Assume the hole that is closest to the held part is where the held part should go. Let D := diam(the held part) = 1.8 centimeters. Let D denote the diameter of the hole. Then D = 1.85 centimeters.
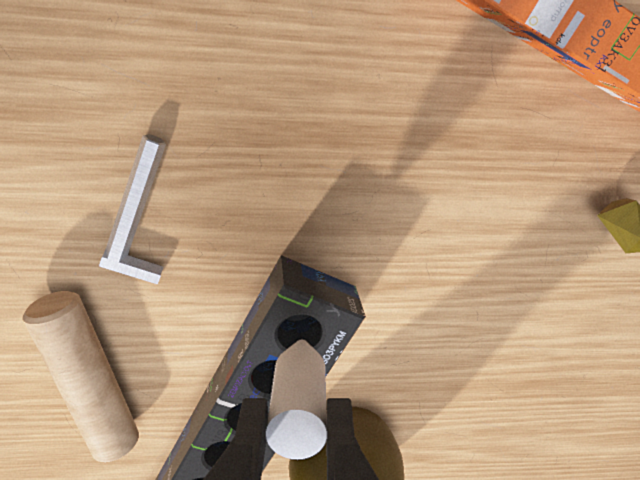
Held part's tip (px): (301, 344)
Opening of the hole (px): (300, 335)
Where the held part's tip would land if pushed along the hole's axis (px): (300, 332)
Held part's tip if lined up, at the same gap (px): (301, 347)
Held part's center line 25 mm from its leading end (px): (299, 383)

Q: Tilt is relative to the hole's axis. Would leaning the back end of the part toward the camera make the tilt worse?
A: Yes

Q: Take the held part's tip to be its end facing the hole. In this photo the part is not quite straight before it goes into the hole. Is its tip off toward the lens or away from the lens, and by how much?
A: Away from the lens, 8°
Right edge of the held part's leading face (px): (307, 344)

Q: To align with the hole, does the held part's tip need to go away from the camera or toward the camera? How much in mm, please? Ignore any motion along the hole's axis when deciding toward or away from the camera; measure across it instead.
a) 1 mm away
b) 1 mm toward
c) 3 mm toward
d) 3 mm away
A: a

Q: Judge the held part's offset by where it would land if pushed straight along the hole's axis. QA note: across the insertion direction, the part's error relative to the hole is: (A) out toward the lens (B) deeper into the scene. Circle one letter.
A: A
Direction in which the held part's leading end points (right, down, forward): [0.00, -0.33, 0.94]

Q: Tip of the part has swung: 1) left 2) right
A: 2

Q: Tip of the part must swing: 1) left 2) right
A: 1
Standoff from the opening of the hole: 8 mm
